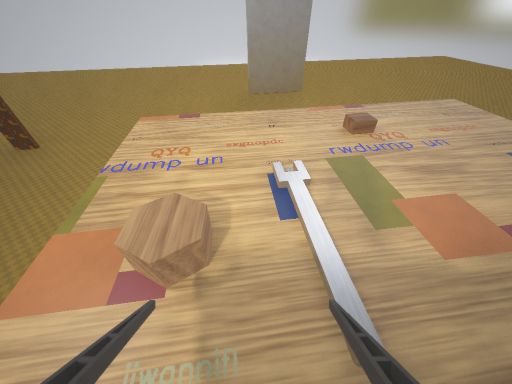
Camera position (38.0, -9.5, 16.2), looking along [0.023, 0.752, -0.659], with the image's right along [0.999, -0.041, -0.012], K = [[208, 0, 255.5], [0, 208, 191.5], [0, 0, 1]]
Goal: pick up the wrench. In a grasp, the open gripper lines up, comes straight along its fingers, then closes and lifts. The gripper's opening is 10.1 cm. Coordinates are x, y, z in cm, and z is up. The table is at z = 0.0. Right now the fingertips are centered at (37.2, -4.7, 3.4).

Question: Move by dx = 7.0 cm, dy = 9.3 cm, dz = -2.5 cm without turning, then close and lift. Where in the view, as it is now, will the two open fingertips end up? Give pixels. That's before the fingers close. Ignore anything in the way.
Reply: (263, 212) and (364, 211)

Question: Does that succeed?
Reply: Yes

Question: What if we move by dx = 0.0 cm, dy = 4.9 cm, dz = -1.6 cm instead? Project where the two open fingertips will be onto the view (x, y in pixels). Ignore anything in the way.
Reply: (181, 247) and (306, 246)

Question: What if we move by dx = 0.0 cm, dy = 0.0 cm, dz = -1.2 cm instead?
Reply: (161, 311) and (324, 311)

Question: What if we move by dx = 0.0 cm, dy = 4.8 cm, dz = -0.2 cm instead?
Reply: (176, 238) and (309, 237)

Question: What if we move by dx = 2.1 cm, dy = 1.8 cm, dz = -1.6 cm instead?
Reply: (200, 283) and (345, 283)

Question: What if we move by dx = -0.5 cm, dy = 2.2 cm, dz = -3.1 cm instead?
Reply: (171, 289) and (305, 289)

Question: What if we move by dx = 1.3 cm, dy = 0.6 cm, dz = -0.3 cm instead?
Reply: (182, 295) and (346, 294)
